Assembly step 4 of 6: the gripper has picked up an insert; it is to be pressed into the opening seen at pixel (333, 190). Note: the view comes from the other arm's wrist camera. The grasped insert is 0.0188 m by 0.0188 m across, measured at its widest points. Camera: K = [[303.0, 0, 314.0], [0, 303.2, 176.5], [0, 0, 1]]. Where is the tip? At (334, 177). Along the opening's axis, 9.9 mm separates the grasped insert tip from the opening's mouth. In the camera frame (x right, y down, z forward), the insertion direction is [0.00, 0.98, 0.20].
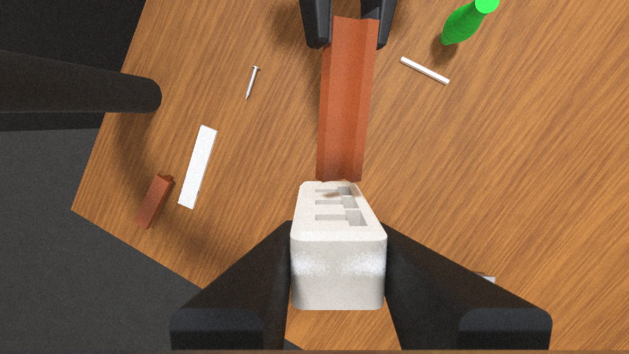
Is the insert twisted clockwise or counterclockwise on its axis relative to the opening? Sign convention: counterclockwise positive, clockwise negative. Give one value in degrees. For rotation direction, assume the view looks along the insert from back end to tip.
31

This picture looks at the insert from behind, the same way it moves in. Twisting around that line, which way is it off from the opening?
Counterclockwise.

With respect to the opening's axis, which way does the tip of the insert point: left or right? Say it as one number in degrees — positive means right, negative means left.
-4

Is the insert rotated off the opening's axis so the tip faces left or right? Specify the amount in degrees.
Left, 4°

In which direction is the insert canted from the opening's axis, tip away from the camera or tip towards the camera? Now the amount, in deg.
Away, 8°

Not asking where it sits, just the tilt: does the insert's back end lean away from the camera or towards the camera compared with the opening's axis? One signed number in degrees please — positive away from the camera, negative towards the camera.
-8

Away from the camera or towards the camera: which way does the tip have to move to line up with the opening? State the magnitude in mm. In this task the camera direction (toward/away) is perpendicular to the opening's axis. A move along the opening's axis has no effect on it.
Unclear from this view: somewhere between 4.0 mm away and 14.0 mm away. I'd look again from closer, or from another side.
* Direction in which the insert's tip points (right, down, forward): [-0.05, 0.94, 0.35]
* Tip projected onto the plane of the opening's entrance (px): (334, 196)
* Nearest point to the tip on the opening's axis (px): (333, 173)
